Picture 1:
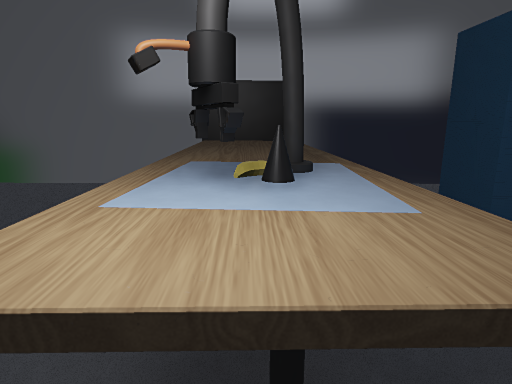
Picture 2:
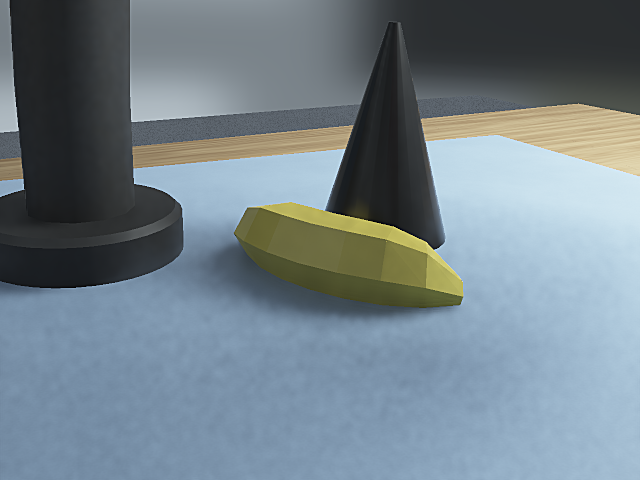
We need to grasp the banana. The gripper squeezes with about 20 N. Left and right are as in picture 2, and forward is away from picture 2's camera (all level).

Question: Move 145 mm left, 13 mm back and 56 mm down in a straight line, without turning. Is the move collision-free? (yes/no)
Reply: no
